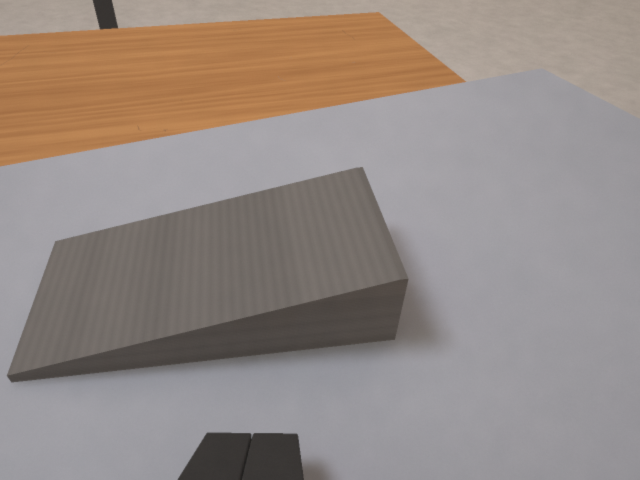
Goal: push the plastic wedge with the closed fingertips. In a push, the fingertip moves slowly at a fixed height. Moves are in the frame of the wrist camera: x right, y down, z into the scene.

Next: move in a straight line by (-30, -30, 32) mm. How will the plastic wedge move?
It slides, and turns clockwise by about 25° (seen from above).

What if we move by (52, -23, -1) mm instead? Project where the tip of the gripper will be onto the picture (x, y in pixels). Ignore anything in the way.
(499, 358)

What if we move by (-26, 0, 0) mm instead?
(127, 464)

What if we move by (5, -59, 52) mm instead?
(288, 205)

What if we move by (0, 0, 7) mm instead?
(255, 451)
